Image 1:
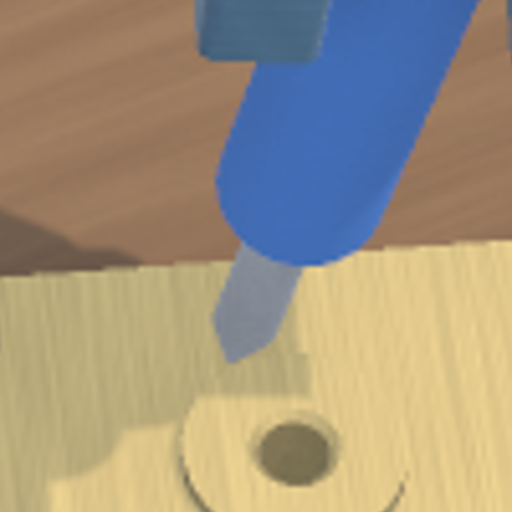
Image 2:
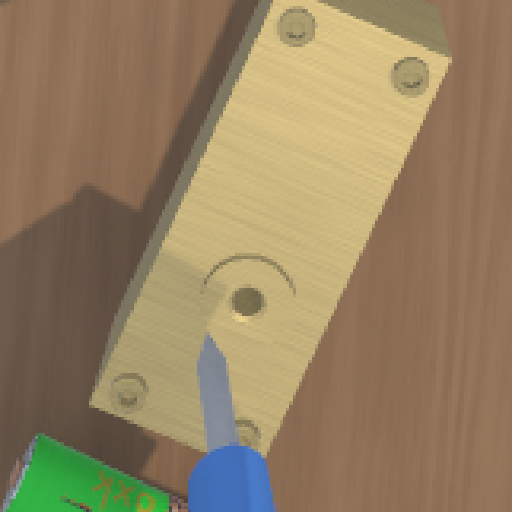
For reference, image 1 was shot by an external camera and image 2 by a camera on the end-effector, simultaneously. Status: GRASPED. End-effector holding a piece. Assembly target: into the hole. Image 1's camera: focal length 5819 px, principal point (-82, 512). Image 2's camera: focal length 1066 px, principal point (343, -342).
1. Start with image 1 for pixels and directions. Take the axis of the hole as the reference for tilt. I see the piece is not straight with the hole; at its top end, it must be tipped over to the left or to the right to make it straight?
It must be tipped to the left.
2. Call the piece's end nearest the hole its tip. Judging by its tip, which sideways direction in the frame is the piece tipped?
Left
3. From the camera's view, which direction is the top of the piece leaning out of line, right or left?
Right
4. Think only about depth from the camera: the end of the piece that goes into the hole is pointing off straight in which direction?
Away from the camera
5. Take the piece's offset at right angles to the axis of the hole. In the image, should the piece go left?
No
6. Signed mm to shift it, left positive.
-5.5 mm
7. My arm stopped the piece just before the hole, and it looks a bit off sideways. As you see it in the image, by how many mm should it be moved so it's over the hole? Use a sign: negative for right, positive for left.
-5.5 mm
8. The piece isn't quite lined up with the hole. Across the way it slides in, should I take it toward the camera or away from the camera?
toward
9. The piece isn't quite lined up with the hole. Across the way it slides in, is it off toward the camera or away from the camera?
away
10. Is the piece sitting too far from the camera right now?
Yes
